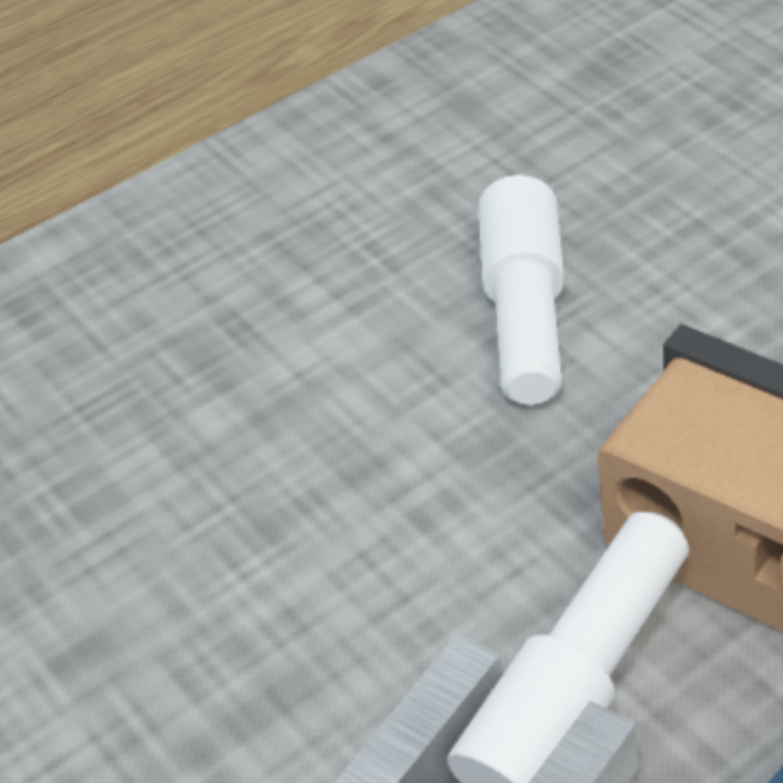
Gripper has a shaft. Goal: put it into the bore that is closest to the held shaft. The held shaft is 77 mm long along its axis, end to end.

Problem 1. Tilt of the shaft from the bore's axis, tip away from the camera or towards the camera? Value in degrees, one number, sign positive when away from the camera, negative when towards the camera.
-3
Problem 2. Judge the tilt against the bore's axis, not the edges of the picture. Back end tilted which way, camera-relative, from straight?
Away from the camera.
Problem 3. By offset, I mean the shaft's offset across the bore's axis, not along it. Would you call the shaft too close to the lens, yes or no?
Yes
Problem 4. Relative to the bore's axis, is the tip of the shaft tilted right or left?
left
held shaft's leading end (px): (662, 530)
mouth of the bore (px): (648, 507)
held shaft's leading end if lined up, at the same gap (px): (638, 519)
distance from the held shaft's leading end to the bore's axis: 7 mm
